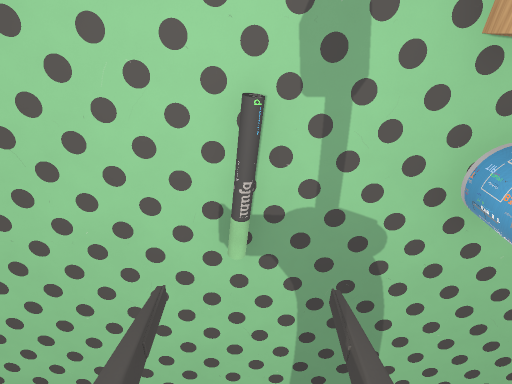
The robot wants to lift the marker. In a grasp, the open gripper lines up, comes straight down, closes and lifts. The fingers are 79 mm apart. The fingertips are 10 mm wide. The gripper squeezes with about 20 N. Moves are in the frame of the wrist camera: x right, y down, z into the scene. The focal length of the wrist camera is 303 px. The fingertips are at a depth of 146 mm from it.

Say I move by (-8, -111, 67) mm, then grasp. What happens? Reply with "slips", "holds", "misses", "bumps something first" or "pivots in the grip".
holds
